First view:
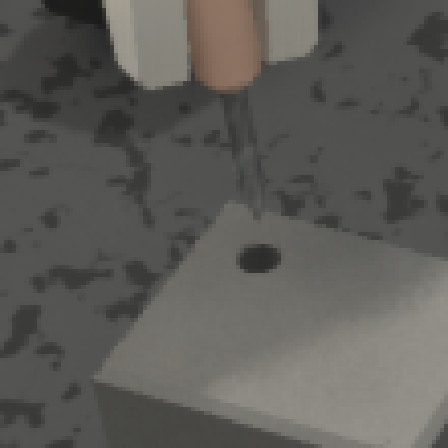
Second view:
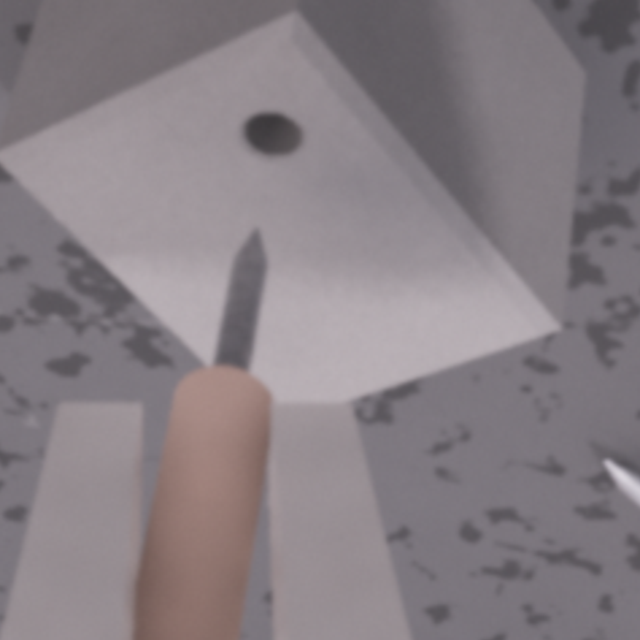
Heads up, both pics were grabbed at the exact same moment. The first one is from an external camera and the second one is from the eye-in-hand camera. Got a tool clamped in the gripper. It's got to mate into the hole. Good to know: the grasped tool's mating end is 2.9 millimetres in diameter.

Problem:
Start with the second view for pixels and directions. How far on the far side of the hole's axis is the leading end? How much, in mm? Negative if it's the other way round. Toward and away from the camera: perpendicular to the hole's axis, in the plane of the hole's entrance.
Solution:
2.5
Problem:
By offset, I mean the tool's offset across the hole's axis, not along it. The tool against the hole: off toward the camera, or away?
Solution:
away
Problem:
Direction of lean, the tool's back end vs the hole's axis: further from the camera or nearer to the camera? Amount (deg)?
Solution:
Nearer, 8 deg
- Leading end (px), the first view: (258, 220)
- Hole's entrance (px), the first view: (259, 256)
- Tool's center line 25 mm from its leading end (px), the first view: (220, 30)
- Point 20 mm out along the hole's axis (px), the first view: (233, 124)
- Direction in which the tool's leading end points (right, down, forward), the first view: [0.05, 0.78, 0.63]
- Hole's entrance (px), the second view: (272, 137)
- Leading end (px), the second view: (256, 229)
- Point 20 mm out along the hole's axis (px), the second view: (231, 327)
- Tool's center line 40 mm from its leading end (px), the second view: (186, 613)
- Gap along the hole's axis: 7.6 mm
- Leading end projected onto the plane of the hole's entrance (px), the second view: (271, 160)
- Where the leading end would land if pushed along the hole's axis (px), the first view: (268, 269)
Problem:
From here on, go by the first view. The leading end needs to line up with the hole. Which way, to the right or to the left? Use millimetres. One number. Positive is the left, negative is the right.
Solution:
0.7
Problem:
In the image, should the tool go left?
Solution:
Yes
